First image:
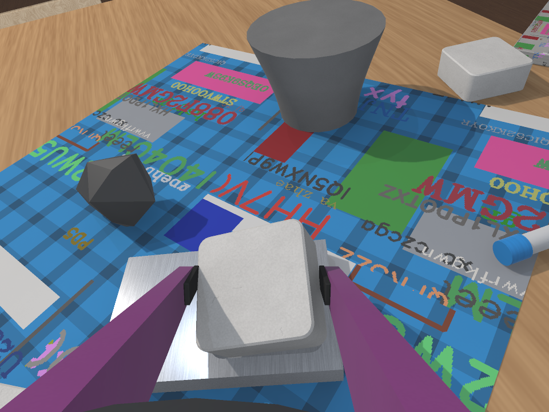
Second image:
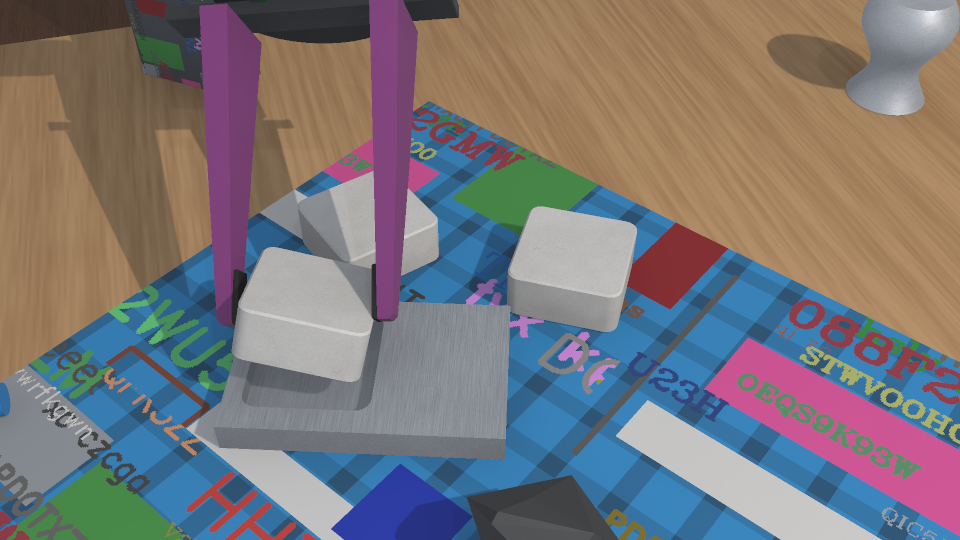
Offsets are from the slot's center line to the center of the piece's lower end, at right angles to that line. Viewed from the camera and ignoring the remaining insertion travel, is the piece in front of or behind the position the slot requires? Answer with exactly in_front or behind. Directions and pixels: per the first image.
in_front

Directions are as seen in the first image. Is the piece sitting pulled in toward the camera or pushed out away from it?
Pulled in toward the camera, 2.8 mm.

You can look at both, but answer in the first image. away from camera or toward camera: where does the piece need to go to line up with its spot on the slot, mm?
away from camera, 2.8 mm

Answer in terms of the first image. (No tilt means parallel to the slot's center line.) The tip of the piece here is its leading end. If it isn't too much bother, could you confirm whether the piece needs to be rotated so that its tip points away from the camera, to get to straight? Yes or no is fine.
No

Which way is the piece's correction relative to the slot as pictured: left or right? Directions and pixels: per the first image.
Left

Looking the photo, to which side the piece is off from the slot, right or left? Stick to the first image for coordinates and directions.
Right

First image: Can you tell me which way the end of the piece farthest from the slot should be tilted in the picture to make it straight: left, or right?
Right
